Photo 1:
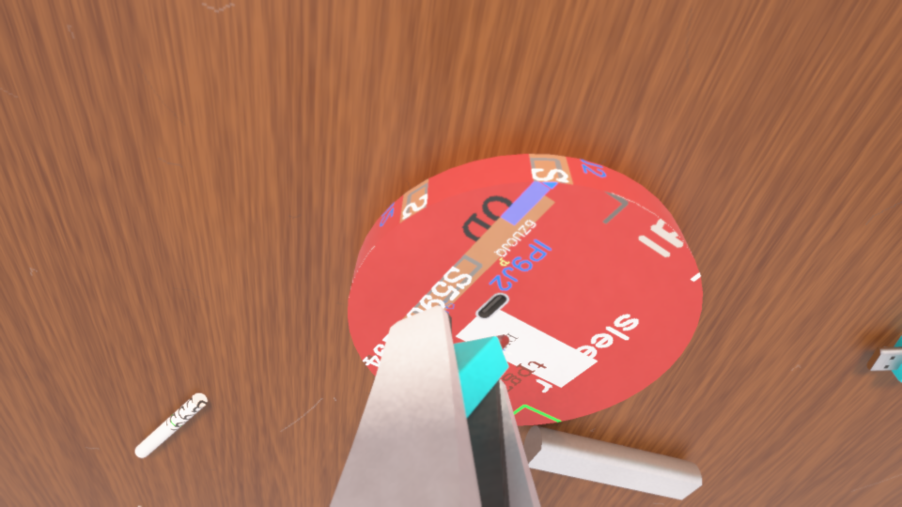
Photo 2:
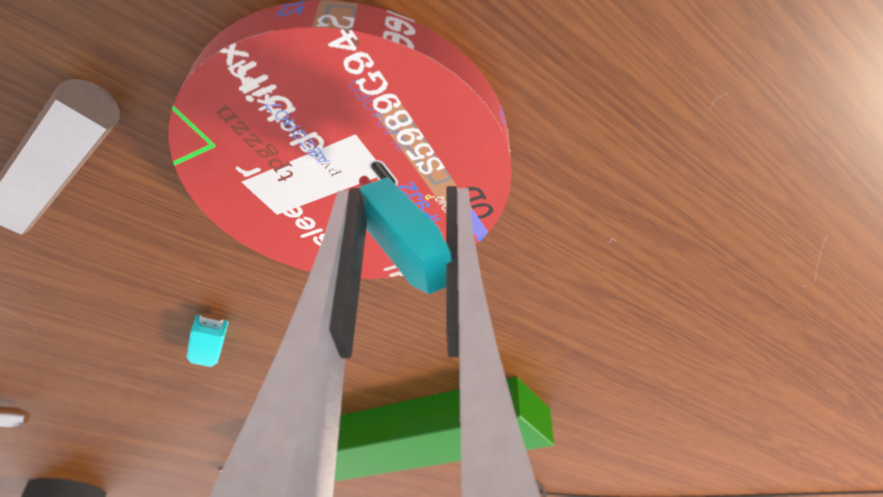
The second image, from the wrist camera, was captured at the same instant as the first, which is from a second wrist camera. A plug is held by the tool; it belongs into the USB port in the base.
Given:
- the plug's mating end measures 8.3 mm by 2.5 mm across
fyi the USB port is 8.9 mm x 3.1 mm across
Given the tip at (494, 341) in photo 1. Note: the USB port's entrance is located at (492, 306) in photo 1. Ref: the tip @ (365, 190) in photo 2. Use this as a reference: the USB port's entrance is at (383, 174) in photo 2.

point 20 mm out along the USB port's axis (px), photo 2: (375, 236)
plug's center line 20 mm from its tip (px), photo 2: (401, 230)

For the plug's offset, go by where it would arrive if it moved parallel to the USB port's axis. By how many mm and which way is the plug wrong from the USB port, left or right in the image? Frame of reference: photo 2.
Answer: 3.7 mm left

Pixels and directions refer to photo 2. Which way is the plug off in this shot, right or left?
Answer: It's off to the left.

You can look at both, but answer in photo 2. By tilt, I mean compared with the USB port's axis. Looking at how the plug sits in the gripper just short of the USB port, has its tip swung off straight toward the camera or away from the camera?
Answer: Its tip has swung 23° away from the camera.
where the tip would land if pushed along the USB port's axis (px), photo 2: (368, 169)
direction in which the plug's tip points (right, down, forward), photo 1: [0.47, -0.29, 0.83]
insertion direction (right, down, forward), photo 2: [0.02, -0.78, 0.62]

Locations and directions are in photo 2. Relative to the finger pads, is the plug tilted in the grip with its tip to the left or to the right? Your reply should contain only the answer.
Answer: left
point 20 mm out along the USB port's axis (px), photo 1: (496, 376)
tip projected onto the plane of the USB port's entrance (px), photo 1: (492, 317)

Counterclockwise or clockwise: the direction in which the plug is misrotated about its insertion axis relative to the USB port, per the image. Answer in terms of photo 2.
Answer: clockwise

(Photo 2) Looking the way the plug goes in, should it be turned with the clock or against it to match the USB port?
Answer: Against it
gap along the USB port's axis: 0.0072 m

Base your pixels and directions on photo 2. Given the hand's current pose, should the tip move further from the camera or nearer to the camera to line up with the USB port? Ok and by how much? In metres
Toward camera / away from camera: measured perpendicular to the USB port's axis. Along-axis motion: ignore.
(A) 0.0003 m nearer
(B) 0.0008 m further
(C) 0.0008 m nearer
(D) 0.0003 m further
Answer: B

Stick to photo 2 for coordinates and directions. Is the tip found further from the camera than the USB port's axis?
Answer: no

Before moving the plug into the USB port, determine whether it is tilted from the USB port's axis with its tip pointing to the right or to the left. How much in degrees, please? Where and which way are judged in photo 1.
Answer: right, 25°

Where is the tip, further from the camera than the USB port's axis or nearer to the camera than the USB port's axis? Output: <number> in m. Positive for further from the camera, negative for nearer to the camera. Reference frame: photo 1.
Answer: 0.0038

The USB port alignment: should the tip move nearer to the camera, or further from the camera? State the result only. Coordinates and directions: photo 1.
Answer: nearer
